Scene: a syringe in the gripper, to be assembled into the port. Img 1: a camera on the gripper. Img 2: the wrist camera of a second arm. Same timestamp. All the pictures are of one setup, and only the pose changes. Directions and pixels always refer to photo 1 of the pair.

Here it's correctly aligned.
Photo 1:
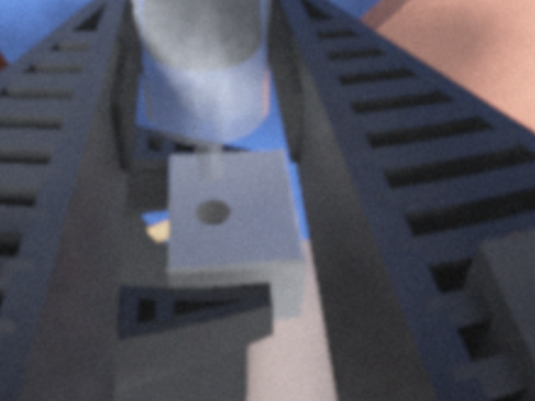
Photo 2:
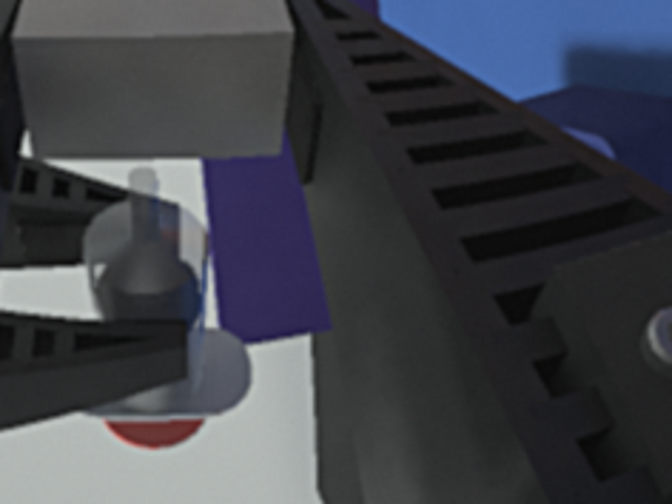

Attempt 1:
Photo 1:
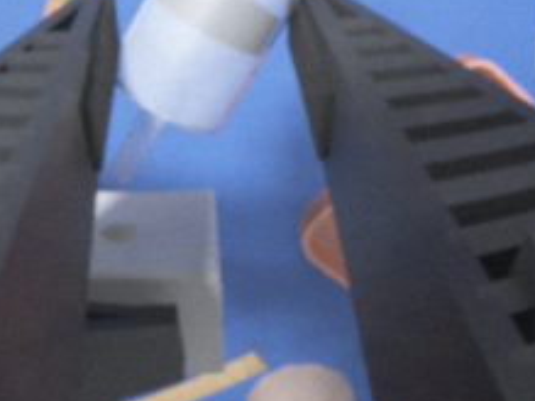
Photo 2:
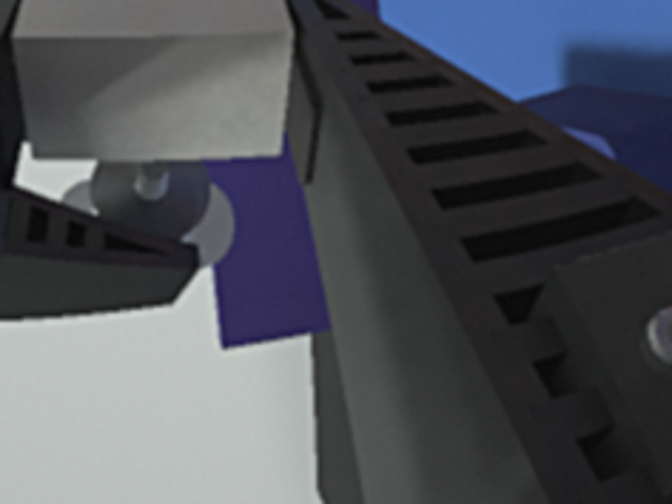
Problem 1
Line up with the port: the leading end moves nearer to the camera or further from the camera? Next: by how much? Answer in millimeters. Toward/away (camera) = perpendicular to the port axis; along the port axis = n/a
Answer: nearer, 2 mm

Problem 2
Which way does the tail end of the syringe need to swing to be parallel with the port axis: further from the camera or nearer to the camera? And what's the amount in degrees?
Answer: further, 9°

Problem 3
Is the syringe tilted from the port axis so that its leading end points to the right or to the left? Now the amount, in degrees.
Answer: left, 31°
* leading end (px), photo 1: (117, 176)
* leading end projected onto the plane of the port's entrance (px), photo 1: (122, 227)

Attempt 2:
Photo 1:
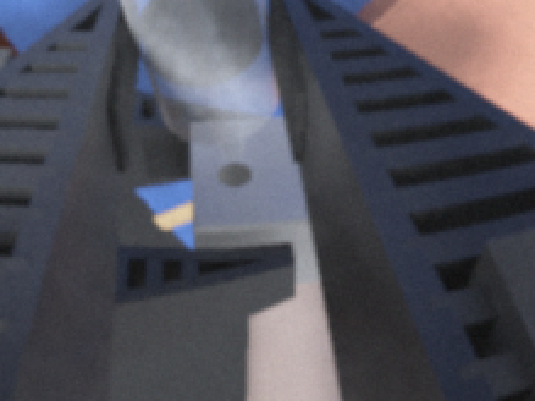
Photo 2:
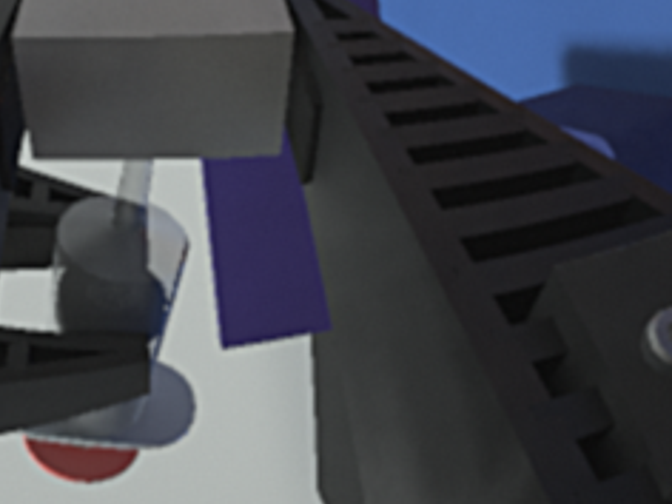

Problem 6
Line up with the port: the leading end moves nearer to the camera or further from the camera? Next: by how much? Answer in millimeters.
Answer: 0 mm

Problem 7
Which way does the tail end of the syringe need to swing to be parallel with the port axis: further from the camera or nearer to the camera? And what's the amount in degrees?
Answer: further, 11°

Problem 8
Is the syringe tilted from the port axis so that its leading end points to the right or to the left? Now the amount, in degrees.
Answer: right, 8°
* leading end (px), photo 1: (234, 152)
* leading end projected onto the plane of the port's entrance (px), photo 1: (234, 175)

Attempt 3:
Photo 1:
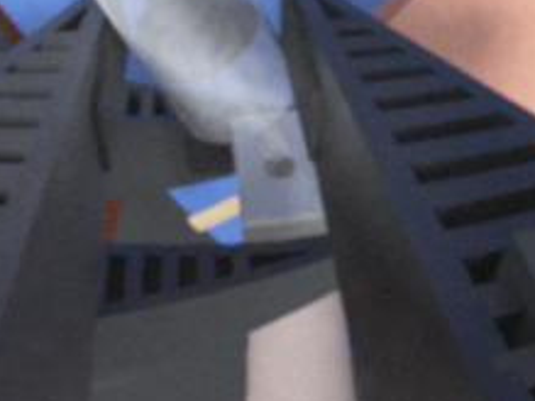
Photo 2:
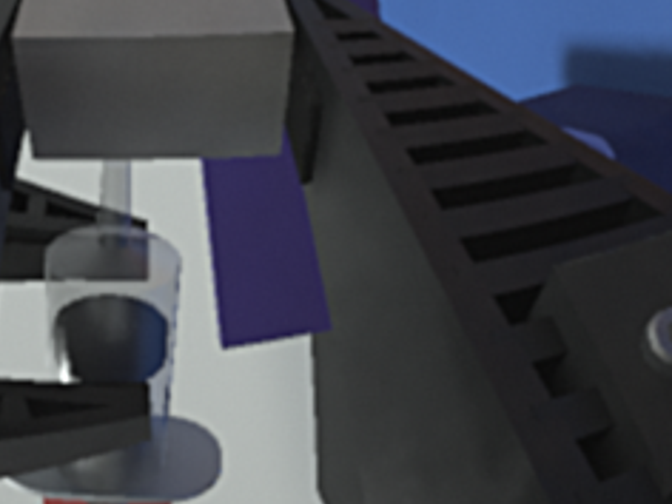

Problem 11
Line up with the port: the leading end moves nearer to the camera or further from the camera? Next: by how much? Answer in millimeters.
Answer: further, 4 mm

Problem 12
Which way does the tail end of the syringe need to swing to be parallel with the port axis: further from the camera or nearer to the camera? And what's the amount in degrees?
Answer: further, 6°

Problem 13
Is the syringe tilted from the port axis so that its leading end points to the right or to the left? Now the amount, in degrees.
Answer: right, 20°
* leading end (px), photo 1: (278, 152)
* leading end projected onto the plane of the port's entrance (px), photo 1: (279, 180)
